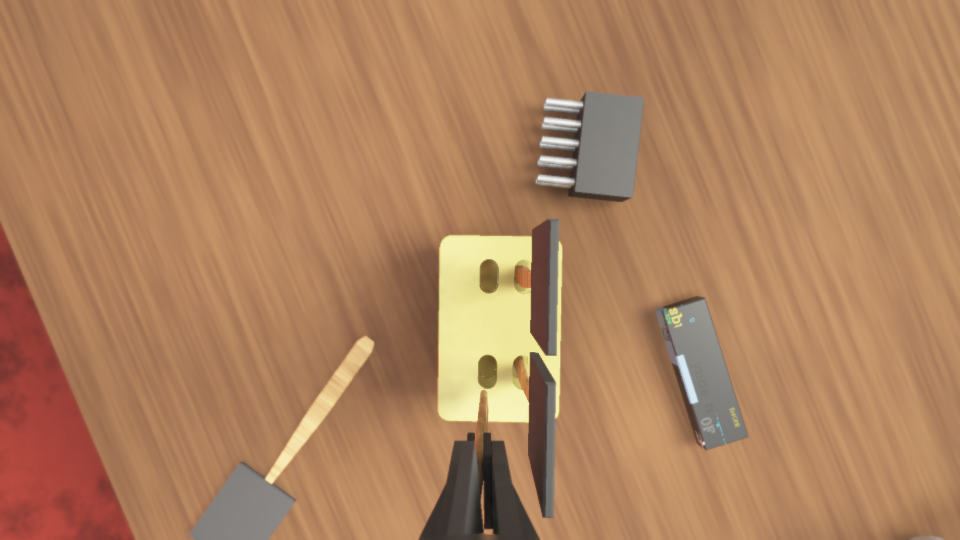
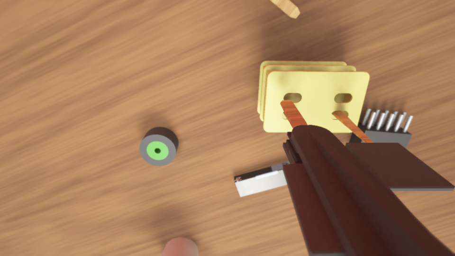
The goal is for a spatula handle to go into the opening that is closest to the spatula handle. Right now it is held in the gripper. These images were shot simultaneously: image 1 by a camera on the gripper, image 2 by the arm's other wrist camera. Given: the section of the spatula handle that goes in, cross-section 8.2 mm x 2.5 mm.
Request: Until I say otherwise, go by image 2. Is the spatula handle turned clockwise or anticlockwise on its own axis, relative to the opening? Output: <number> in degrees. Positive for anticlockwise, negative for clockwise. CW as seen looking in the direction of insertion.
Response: +7
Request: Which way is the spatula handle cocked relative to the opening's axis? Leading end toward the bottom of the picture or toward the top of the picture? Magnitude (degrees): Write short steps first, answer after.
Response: Leading end at (285, 101)
30 mm back along its center line: (295, 117)
If it were straight, that would be at (297, 119)
The difference has a component of 1.3 px toward the top of the picture
At about 1.67 px/mm, that's 1.3 / 1.67 = 0.8 mm
Its tail end leans asin(0.8 / 30) = 2° that way, so its leading end points toward the bottom of the picture
=> 2° down
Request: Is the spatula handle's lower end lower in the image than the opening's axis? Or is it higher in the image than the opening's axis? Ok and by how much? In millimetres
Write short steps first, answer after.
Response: Leading end at (285, 101), opening at (292, 97)
Gap along the axis ≈ 9.3 mm
Pushed straight in, it lands at (282, 96)
Its miss has a component of 1.3 px toward the top of the picture
Scale that way ≈ 1.38 px/mm
Offset = 1.3 / 1.38 = 0.9 mm
=> 0.9 mm higher
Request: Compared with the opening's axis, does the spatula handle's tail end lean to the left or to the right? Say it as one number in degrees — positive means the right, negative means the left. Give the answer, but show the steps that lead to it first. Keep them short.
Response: Leading end at (285, 101)
30 mm back along its center line: (295, 117)
If it were straight, that would be at (297, 119)
The difference has a component of 2.6 px to the left
At about 1.79 px/mm, that's 2.6 / 1.79 = 1.5 mm
Its tail end leans asin(1.5 / 30) = 3° that way, so its leading end points to the right
=> -3
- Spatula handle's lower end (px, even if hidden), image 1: (484, 397)
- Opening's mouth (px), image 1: (487, 371)
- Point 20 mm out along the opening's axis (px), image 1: (487, 384)
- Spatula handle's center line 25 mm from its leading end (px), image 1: (482, 422)
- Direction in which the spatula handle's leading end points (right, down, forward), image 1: [0.03, -0.06, 1.00]
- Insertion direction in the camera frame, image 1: [0.01, -0.02, 1.00]
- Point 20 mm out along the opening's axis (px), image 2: (300, 108)
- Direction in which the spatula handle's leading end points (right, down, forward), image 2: [0.03, -0.41, 0.91]
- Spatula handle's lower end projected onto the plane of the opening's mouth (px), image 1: (484, 391)
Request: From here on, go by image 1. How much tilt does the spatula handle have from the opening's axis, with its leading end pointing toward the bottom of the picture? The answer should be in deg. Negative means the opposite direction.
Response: -3
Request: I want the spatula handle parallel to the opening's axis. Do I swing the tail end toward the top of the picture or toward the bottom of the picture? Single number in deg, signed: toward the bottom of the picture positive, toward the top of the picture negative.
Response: -3
